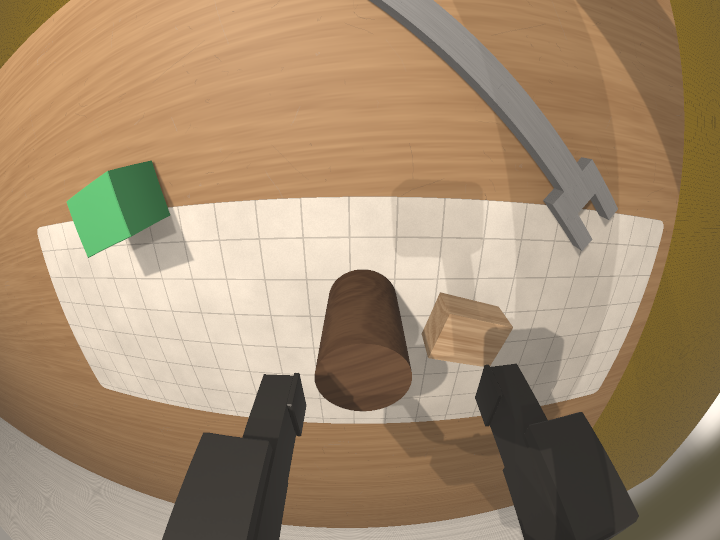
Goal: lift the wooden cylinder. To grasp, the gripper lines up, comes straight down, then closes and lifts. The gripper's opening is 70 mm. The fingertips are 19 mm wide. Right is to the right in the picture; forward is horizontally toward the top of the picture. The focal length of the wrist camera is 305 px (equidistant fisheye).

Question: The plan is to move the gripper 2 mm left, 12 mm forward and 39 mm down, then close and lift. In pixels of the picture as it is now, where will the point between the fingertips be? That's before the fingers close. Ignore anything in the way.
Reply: [383, 309]

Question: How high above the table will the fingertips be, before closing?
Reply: 53 mm

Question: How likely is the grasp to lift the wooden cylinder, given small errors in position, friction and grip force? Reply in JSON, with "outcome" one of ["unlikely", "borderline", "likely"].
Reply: {"outcome": "unlikely"}

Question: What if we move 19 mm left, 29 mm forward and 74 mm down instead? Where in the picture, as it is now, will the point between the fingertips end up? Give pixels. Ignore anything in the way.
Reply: [348, 249]

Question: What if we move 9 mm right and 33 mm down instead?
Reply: [405, 337]

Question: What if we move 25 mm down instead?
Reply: [388, 348]

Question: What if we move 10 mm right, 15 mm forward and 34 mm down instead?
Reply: [411, 310]

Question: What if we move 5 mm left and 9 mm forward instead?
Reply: [382, 371]

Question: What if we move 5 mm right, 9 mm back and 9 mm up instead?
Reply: [406, 420]

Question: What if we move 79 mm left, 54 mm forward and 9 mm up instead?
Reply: [149, 270]

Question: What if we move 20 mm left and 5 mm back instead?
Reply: [341, 397]
